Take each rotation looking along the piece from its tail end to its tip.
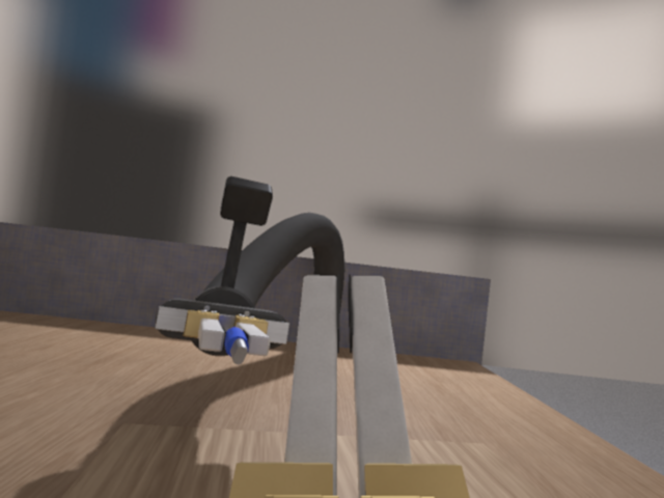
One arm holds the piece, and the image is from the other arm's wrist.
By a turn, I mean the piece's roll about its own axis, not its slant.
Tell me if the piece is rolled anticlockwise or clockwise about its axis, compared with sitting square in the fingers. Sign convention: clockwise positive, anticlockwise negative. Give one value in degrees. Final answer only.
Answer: -15.5
